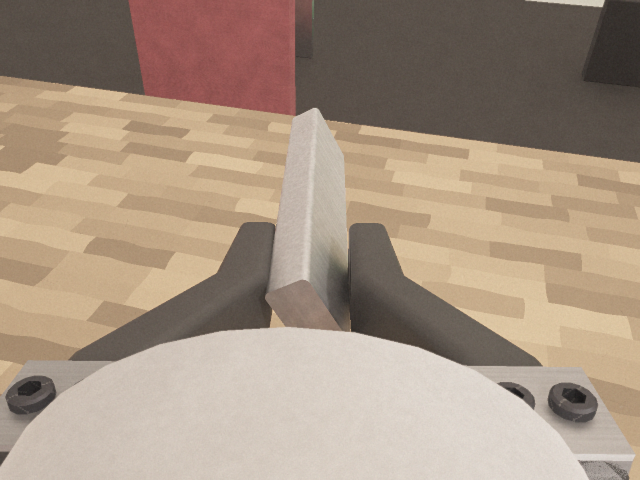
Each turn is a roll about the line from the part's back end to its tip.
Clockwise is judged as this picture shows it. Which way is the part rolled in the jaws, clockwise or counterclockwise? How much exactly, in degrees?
27.4° counterclockwise

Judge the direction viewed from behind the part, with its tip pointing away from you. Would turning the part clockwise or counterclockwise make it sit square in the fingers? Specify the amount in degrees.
27.4° clockwise

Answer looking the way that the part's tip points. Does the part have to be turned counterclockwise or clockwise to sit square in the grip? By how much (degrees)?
27.4° clockwise

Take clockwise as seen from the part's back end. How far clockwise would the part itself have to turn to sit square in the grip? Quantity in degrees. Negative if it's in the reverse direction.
+27.4
